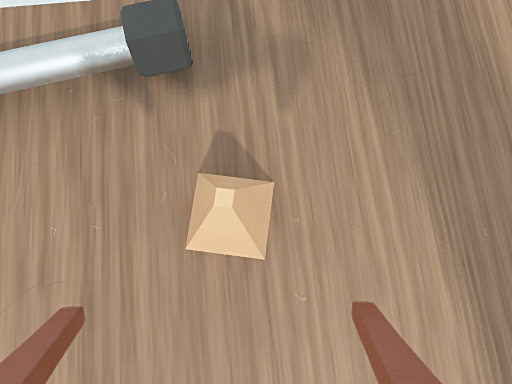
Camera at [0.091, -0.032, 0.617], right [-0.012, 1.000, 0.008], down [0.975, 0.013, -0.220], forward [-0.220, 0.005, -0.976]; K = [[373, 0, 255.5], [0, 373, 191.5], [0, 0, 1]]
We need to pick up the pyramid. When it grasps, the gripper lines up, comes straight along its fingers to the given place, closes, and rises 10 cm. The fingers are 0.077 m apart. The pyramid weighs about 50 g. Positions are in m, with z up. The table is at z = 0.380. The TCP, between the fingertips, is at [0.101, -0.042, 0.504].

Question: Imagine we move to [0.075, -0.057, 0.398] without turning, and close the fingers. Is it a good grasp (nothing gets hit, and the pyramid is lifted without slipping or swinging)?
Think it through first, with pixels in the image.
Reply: Open fingertips: [144, 246] and [276, 244]
Their height above the table: 0.018 m
Way in: clear.
The fingers overlap it by 0.002 m from their tips.
They meet a corner or a slope.
That's too steep for friction to hold.
Answer: No.

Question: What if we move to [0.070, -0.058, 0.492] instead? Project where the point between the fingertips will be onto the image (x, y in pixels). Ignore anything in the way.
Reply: [178, 210]

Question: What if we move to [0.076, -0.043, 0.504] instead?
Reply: [218, 225]
